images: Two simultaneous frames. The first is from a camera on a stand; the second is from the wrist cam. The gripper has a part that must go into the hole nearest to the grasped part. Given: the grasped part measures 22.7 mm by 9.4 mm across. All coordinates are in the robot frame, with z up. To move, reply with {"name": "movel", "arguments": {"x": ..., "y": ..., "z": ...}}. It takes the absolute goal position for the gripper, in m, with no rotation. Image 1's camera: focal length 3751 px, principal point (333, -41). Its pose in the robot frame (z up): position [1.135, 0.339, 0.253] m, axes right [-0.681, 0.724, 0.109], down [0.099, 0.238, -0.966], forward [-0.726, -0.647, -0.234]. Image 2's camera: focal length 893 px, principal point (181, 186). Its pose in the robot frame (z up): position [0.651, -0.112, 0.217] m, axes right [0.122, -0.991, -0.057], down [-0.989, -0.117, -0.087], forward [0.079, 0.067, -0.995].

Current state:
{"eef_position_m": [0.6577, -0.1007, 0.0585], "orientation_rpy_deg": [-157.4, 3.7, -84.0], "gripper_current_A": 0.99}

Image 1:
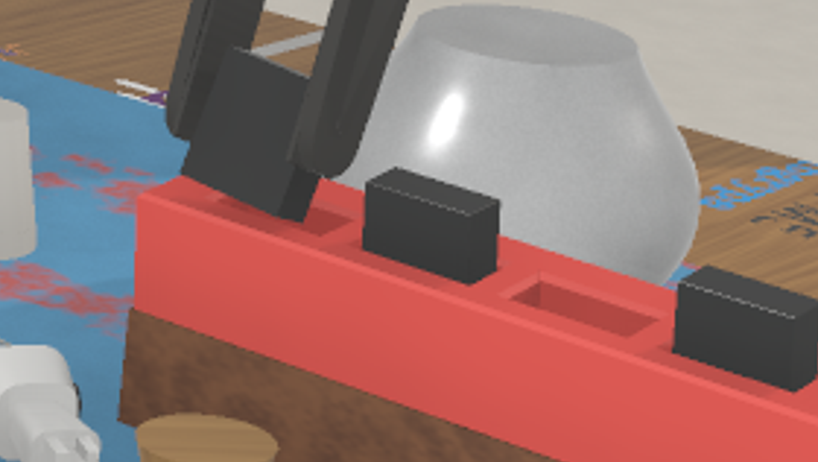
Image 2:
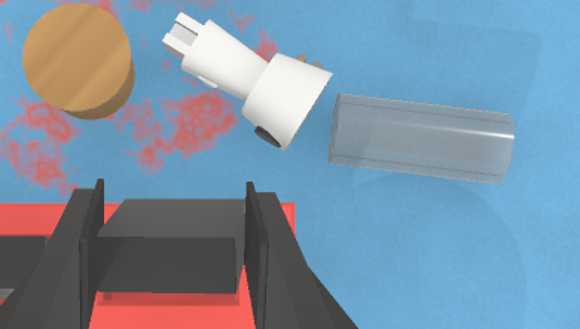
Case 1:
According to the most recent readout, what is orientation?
[-157.4, 3.7, -84.0]
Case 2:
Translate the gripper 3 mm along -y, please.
{"name": "movel", "arguments": {"x": 0.6577, "y": -0.1037, "z": 0.0585}}
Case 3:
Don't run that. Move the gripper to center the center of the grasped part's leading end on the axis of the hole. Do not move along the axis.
{"name": "movel", "arguments": {"x": 0.6490, "y": -0.0982, "z": 0.0595}}
